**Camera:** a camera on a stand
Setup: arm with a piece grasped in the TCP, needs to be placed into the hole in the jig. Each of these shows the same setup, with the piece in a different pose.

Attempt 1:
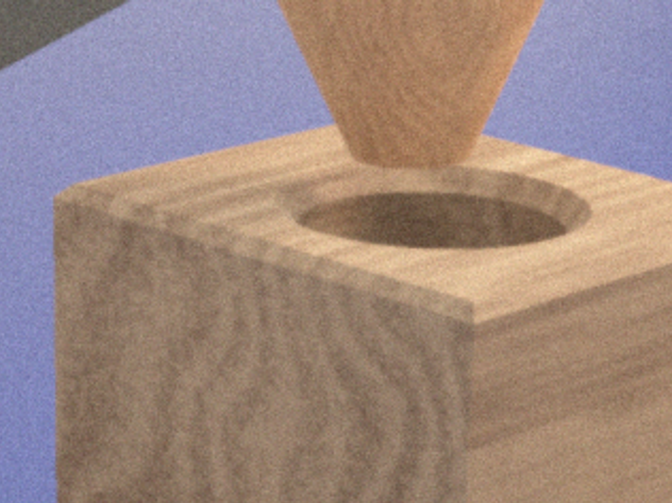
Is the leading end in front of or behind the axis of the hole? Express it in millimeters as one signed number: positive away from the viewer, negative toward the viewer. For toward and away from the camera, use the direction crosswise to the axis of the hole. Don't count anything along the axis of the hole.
+4.0
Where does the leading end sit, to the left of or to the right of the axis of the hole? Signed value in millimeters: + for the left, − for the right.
+2.0

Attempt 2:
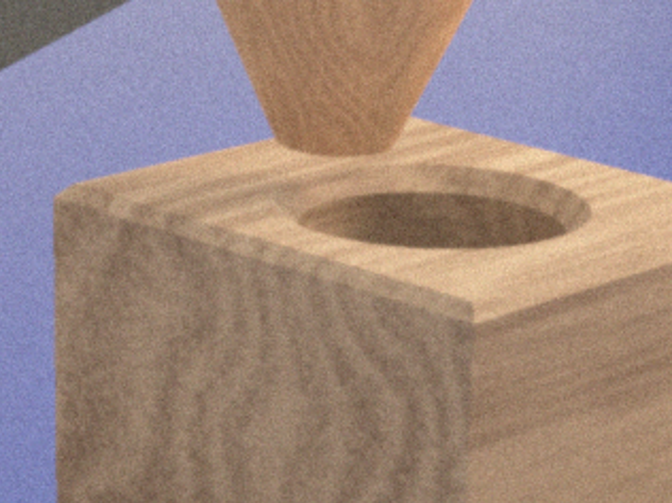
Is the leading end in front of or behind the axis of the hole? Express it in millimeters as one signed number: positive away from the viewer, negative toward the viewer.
+4.5
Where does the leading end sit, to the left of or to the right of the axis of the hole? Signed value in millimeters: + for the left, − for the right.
+8.5

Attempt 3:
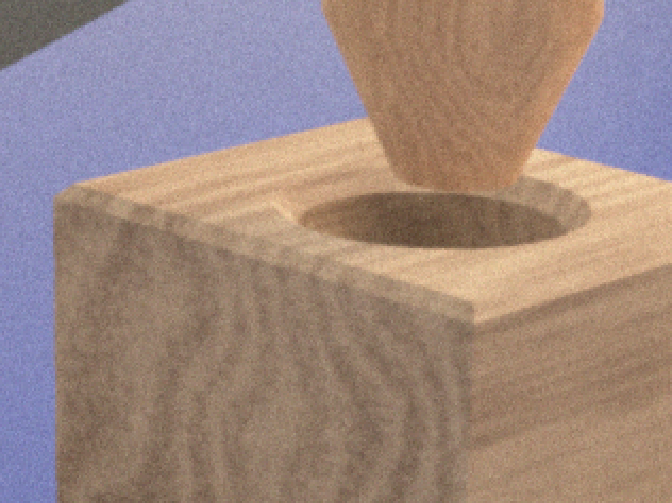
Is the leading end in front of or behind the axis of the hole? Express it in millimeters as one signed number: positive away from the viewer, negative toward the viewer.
-6.5
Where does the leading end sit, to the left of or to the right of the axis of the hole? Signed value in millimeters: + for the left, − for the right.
-1.8

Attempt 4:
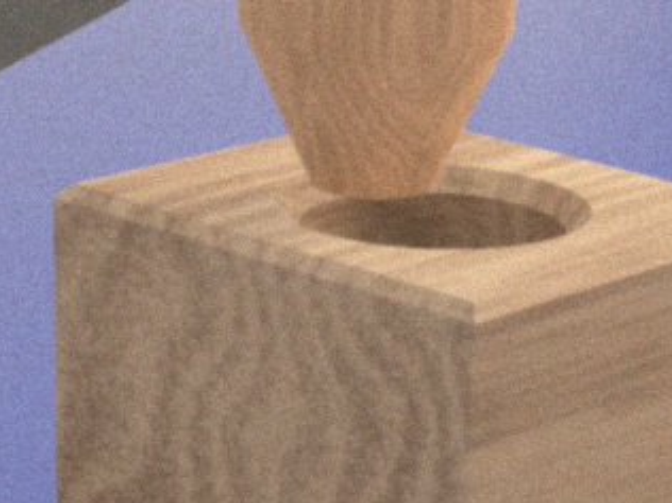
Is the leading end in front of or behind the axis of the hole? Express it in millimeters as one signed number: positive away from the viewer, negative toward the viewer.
-1.7
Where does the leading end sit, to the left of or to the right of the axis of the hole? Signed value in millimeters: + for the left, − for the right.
+5.2

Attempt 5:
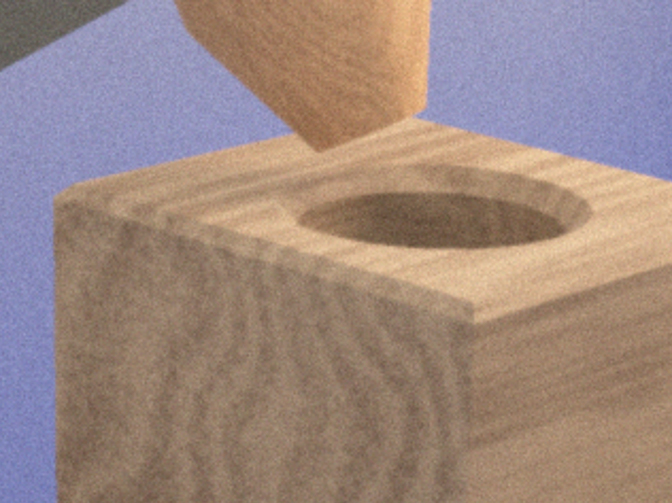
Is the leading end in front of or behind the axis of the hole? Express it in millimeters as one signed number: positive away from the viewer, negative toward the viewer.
+6.6
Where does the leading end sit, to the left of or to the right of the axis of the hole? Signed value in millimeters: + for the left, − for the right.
+5.5

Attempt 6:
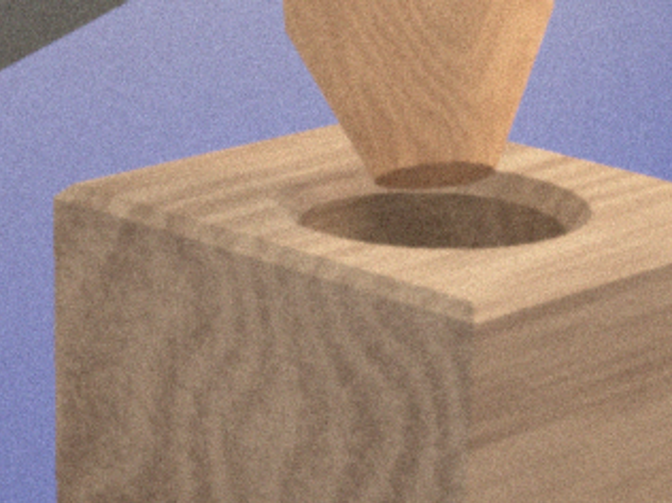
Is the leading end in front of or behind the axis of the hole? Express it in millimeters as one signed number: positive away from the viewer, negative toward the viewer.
-2.1
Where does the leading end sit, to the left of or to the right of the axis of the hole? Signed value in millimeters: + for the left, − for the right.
-0.1

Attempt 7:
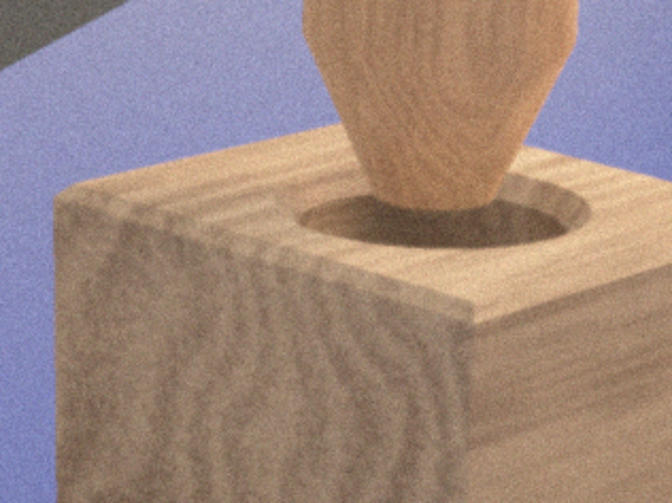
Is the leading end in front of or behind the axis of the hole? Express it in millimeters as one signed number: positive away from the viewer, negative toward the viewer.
0.0
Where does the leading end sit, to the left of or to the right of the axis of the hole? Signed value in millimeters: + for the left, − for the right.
0.0

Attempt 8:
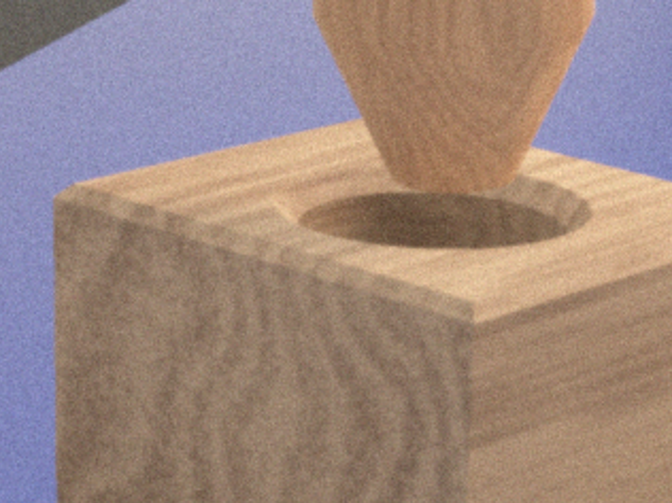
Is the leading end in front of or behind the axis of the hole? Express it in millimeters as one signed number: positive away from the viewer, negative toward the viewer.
-5.3
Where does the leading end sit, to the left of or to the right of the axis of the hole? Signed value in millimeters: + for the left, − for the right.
-1.6
